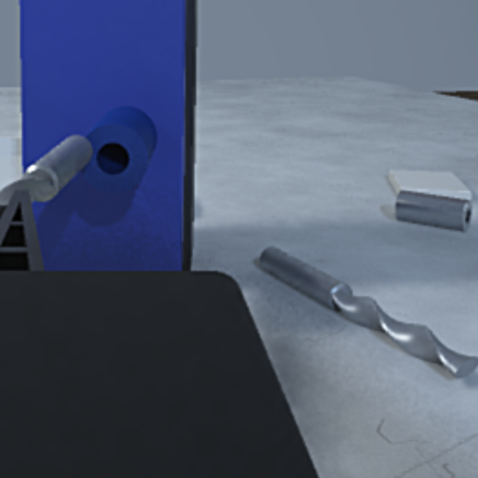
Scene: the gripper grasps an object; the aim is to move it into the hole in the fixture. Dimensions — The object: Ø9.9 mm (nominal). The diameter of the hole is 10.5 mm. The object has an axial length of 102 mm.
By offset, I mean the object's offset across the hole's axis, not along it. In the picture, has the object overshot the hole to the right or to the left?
It has overshot to the left.

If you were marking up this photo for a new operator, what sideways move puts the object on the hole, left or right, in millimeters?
Right, 10.8 mm

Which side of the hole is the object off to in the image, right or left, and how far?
Left, 10.8 mm

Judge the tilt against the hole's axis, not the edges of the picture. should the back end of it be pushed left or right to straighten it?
right

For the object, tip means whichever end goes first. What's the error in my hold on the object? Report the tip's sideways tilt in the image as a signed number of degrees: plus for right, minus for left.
3°

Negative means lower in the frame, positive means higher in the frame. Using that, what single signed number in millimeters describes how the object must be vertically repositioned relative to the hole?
-3.0 mm

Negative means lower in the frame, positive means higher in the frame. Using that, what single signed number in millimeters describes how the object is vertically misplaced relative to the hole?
+3.0 mm
